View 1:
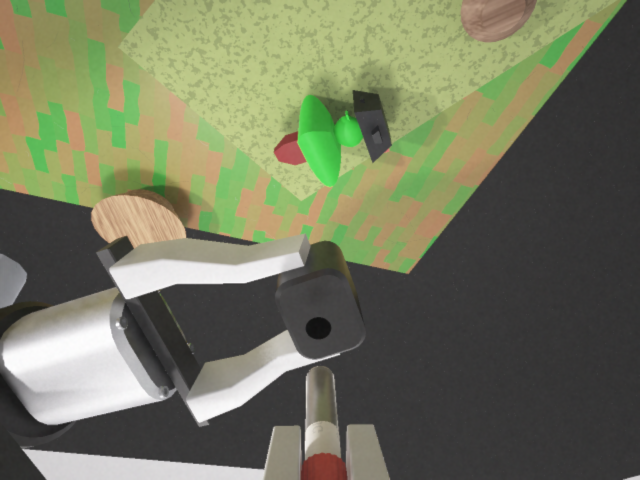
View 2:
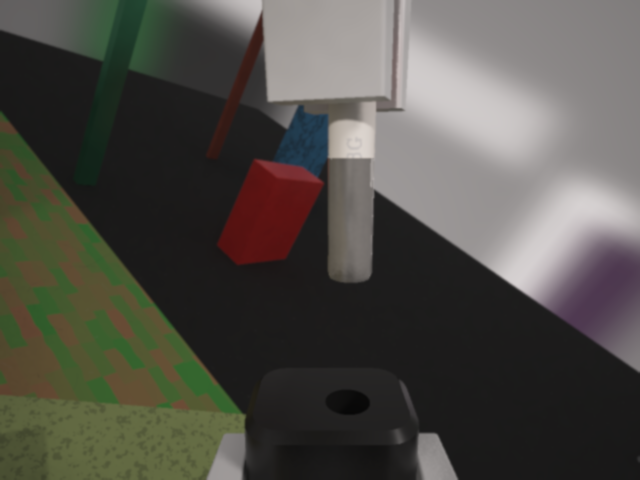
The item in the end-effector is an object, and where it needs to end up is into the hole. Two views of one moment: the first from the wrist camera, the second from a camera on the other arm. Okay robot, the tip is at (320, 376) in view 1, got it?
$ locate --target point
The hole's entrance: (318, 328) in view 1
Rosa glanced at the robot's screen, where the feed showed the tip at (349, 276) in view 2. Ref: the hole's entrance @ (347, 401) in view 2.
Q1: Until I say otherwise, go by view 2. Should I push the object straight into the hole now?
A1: Yes. It's lined up and straight, so guide it straight in.
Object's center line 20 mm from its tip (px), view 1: (322, 428)
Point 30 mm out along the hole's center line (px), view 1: (320, 385)
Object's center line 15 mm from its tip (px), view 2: (350, 196)
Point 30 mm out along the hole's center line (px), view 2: (349, 255)
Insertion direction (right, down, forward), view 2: [0.00, 0.98, 0.21]
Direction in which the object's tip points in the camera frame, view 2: [0.00, 0.98, 0.21]
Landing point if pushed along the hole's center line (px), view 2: (347, 401)
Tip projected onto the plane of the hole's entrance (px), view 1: (318, 328)
